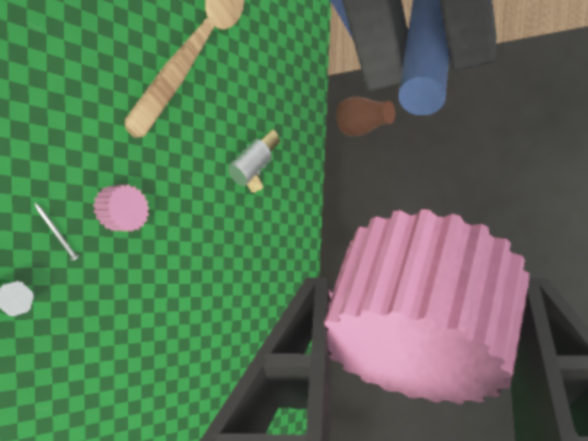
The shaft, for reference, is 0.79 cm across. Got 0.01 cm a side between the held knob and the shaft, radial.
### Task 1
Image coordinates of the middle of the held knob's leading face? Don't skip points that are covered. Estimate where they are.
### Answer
[435, 269]
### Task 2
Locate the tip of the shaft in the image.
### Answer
[421, 96]
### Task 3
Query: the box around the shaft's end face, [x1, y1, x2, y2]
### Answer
[398, 76, 445, 115]
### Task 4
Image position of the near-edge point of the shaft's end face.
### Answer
[423, 76]
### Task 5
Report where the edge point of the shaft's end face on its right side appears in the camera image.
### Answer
[445, 98]
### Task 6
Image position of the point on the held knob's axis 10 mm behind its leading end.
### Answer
[421, 327]
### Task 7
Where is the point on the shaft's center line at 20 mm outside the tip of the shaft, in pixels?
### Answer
[411, 188]
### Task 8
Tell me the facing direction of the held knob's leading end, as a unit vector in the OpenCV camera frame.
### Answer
[0.28, -0.86, 0.43]
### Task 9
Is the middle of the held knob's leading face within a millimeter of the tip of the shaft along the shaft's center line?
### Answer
No
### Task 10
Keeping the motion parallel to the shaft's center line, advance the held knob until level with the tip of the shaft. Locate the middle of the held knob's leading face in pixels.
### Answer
[449, 117]
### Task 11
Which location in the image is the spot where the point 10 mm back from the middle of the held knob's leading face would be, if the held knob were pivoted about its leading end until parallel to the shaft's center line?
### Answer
[430, 328]
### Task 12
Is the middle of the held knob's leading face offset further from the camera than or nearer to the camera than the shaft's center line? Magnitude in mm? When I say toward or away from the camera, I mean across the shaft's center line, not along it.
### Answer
Further, 4.1 mm
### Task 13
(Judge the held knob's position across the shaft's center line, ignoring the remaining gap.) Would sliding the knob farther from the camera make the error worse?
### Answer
Yes
